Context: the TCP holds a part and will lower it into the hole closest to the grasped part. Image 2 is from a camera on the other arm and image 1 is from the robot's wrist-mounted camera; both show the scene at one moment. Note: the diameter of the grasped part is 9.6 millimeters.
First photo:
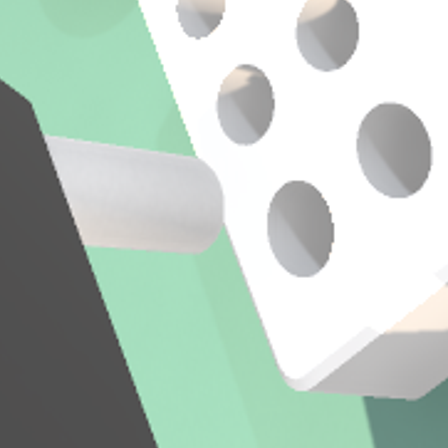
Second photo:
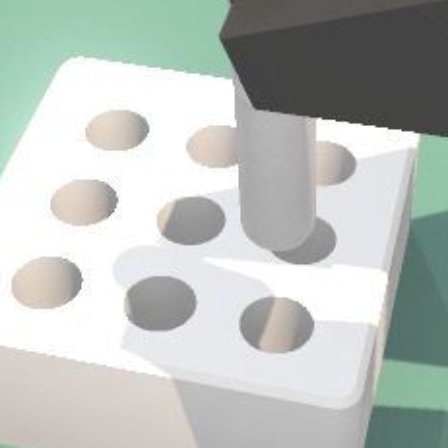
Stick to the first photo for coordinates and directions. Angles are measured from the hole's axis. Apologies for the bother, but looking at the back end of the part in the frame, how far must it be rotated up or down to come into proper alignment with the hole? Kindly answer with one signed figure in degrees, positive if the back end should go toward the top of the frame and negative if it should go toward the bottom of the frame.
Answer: +4°

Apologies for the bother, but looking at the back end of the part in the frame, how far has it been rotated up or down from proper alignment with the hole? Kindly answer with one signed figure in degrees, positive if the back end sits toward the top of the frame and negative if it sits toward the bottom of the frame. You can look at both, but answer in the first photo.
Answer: -4°

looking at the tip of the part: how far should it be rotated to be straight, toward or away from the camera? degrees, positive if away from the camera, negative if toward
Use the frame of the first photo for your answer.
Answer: +5°
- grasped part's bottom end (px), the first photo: (198, 204)
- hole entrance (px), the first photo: (299, 227)
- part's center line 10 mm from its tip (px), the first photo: (134, 197)
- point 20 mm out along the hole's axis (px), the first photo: (197, 205)
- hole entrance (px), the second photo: (276, 324)
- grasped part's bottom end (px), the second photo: (278, 224)
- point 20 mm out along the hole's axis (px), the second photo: (278, 224)
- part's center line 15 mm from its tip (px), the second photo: (276, 148)
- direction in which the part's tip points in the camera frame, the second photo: [0.04, 0.66, 0.75]
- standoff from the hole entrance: 19.9 mm
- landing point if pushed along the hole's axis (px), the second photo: (276, 324)
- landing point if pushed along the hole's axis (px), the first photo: (299, 227)
